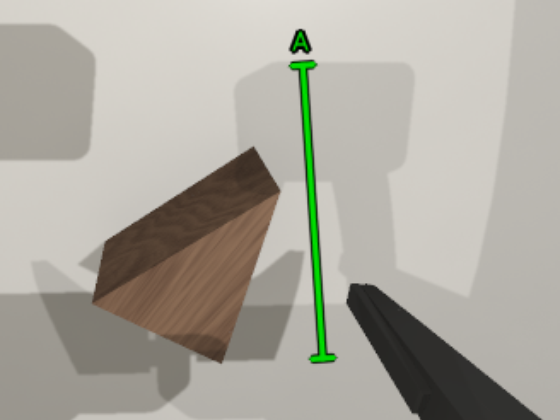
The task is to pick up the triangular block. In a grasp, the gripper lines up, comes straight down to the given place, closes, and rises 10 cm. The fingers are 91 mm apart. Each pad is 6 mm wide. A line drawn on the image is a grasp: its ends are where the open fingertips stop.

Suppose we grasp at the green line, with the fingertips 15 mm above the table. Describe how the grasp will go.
The fingers miss it, and close on air.
